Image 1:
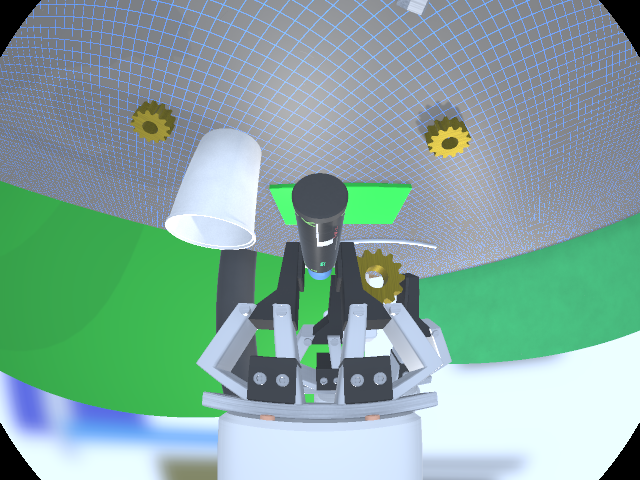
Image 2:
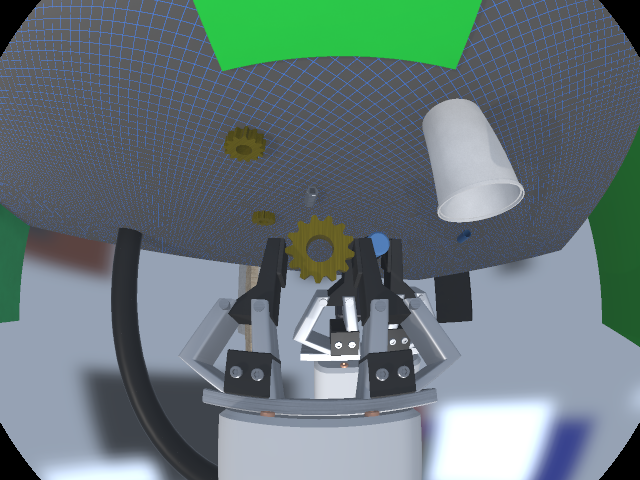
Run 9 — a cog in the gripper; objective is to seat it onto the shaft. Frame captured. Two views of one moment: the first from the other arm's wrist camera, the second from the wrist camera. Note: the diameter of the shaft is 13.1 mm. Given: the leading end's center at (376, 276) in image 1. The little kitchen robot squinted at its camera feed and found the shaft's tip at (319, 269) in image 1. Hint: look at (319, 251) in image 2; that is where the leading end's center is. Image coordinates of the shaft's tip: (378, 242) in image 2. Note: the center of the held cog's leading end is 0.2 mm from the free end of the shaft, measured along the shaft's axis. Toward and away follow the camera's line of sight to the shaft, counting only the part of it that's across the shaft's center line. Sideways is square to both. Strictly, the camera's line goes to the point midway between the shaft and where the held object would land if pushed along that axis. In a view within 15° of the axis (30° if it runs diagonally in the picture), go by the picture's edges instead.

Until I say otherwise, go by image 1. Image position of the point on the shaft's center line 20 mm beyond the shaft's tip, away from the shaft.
(319, 278)
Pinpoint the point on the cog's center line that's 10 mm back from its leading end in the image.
(373, 281)
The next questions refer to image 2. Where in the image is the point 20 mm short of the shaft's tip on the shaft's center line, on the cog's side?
(389, 235)
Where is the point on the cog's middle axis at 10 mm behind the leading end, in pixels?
(319, 248)
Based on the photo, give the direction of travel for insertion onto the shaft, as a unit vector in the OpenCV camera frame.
[0.00, 0.19, 0.98]
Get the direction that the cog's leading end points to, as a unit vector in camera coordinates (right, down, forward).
[0.00, 0.19, 0.98]
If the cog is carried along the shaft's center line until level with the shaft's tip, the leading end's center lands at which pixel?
(319, 251)
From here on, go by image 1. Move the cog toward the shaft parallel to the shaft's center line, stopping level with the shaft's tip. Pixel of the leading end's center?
(377, 276)
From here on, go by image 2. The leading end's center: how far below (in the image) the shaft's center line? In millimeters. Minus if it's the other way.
4.6
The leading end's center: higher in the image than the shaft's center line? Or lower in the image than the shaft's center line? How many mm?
4.6 mm lower
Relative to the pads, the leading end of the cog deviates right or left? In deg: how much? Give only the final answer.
0 degrees
